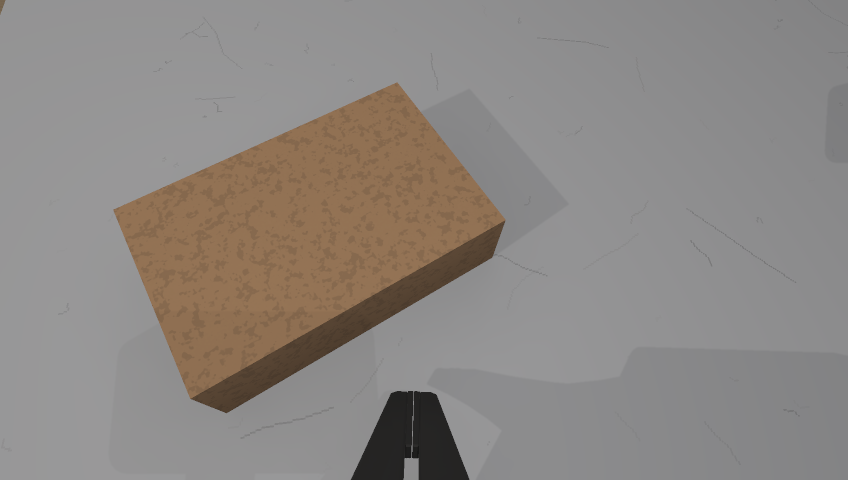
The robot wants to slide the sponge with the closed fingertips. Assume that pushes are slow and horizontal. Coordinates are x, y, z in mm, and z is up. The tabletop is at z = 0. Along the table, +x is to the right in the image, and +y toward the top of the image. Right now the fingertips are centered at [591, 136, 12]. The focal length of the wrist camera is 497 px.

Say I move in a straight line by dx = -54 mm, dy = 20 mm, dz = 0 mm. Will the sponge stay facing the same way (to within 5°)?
No

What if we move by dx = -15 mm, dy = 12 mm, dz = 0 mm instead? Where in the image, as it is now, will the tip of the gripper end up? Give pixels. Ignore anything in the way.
[367, 359]

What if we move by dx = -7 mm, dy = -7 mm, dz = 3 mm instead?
[390, 419]

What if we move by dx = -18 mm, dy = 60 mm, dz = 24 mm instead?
[360, 195]

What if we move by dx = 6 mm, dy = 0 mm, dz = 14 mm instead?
[435, 388]
